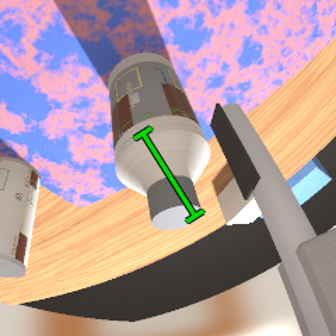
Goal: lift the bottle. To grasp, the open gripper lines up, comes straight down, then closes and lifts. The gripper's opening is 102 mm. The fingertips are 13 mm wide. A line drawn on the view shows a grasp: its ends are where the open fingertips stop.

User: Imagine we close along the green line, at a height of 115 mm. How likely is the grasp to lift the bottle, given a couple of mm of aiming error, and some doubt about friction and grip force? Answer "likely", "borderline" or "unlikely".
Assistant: likely
